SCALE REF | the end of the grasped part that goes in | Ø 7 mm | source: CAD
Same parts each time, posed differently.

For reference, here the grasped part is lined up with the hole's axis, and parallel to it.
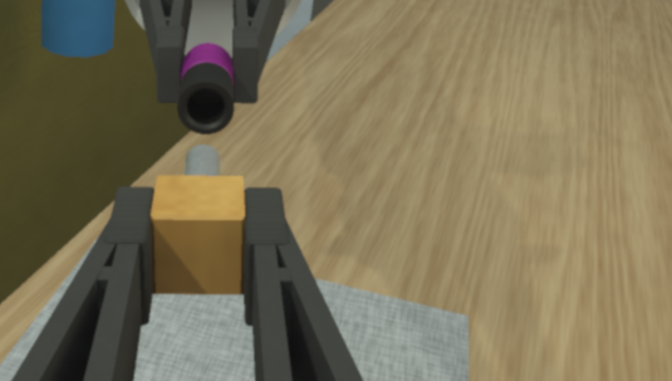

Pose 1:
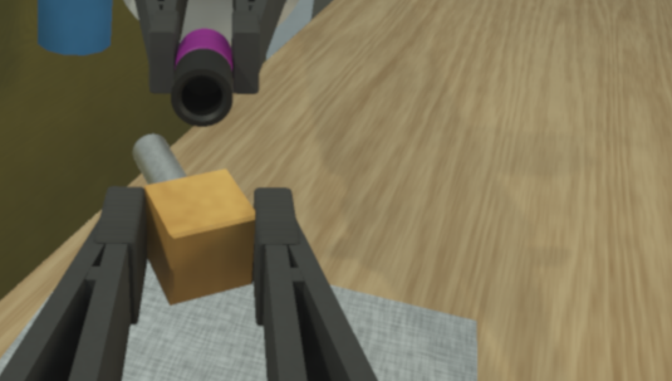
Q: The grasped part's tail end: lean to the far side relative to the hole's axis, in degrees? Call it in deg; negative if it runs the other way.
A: 6

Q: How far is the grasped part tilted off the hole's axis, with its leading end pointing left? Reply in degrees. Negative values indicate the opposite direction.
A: 23

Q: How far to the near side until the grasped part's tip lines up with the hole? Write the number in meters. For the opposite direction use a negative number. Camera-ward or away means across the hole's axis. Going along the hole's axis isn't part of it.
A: 0.006
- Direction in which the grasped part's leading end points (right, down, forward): [-0.37, -0.46, 0.81]

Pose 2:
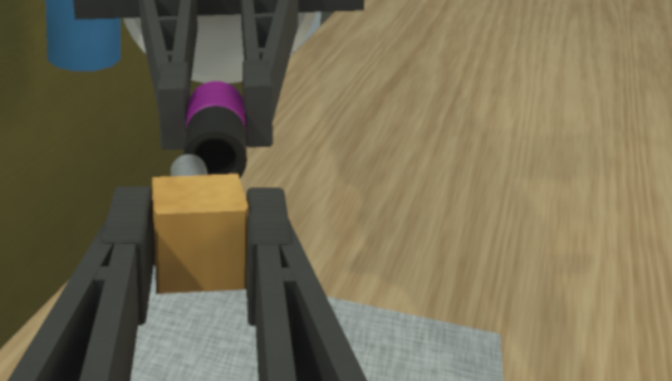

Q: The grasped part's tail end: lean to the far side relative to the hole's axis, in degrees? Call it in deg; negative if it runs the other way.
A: -6

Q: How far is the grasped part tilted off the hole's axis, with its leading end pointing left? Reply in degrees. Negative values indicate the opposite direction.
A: 6

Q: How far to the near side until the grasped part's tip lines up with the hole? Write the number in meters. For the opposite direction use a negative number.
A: 0.001
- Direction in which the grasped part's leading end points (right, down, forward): [-0.10, -0.27, 0.96]

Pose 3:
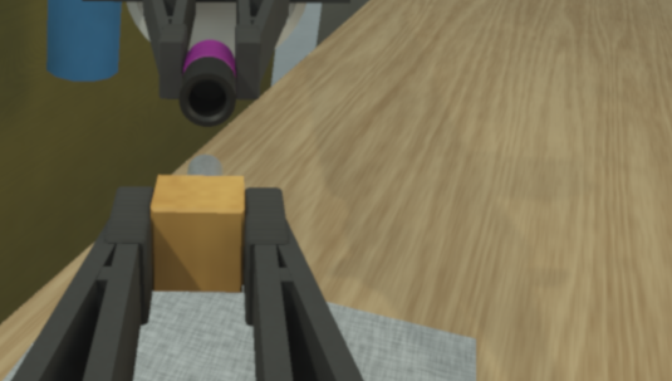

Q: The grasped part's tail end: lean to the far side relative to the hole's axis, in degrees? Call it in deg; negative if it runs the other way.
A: -3

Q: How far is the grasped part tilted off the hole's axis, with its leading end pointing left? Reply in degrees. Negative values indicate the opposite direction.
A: -1

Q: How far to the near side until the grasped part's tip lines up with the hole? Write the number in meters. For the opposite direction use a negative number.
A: 0.005
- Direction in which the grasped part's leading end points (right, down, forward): [0.02, -0.27, 0.96]

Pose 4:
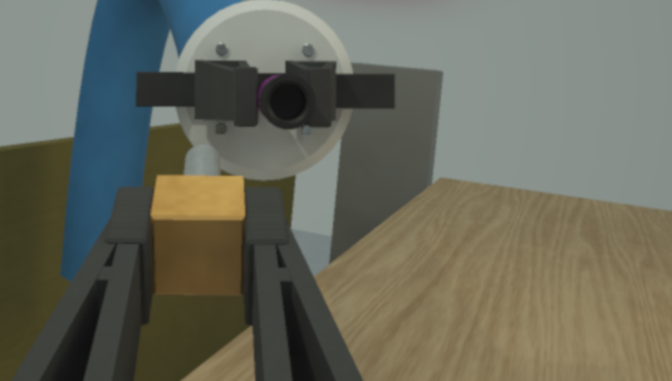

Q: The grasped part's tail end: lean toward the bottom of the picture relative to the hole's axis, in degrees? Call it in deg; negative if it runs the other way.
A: 21

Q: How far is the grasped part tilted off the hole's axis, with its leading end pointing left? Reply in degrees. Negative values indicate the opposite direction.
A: 0

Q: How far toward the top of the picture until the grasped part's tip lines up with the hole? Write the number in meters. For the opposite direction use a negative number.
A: 0.010
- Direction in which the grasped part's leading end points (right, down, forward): [0.01, -0.36, 0.93]
